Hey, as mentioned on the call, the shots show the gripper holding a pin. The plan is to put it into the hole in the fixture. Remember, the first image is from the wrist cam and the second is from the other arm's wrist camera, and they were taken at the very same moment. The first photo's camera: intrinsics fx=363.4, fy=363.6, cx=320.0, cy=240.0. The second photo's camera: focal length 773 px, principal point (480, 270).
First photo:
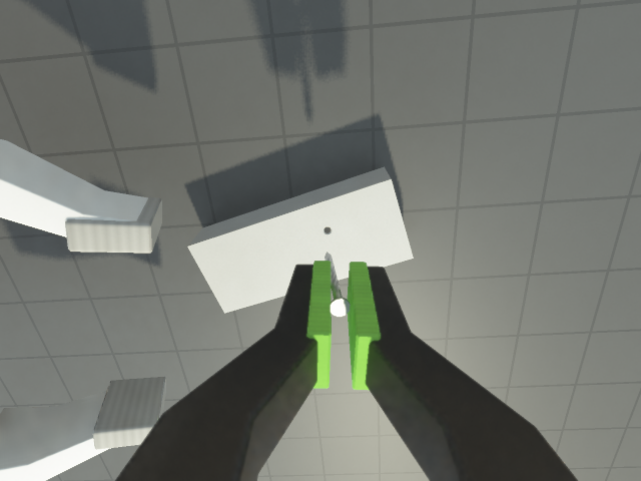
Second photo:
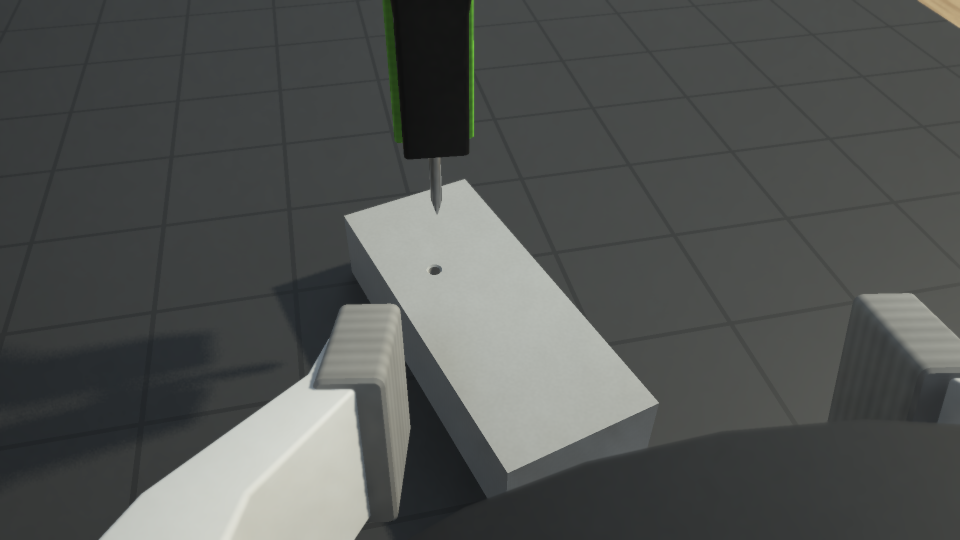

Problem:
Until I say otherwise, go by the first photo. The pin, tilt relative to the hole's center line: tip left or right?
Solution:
left
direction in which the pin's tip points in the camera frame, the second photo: [0.01, 0.81, 0.59]
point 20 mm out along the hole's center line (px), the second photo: (431, 198)

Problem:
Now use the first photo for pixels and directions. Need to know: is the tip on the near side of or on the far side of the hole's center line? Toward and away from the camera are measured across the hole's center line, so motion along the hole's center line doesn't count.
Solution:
far side

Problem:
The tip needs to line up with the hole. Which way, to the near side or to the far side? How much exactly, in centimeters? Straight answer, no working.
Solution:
near side, 0.1 cm
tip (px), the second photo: (437, 213)
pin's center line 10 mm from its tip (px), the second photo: (435, 172)
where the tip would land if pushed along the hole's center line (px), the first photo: (327, 233)
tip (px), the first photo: (326, 252)
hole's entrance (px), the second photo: (434, 269)
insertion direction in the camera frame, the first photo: [0.03, -0.42, 0.91]
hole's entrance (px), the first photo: (327, 230)
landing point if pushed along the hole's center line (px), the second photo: (439, 269)
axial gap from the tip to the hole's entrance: 1.6 cm
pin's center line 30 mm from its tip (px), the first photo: (339, 303)
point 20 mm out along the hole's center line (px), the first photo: (326, 254)
